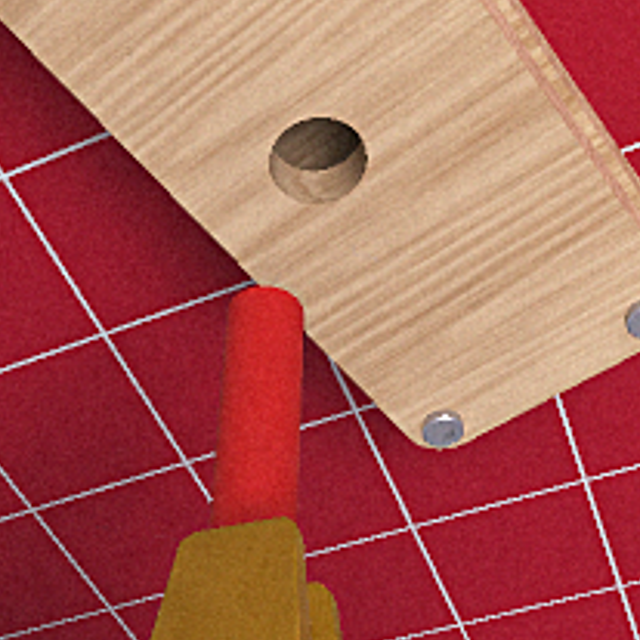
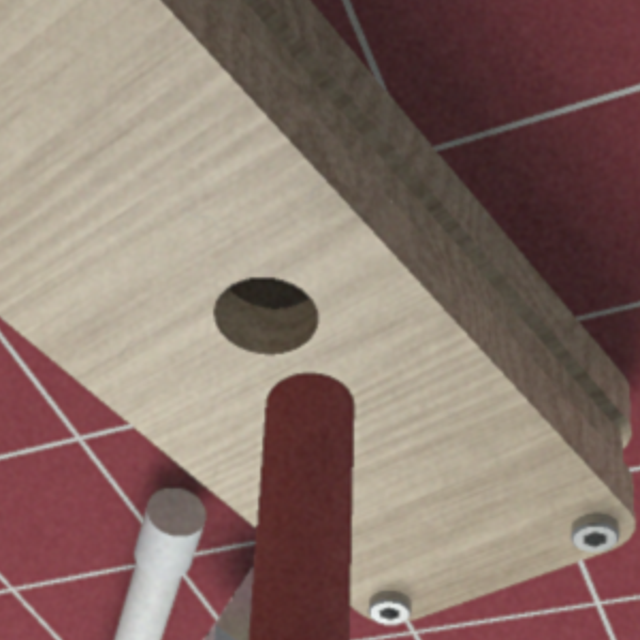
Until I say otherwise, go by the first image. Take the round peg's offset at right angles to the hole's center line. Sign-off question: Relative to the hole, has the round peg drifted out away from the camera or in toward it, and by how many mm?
Out away from the camera, 8 mm
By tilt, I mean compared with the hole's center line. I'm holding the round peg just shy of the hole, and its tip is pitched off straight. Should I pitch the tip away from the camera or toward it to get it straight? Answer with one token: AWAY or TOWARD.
AWAY
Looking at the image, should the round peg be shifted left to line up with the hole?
No
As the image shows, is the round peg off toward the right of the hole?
No
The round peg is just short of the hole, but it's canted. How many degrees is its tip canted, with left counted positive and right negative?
-3°
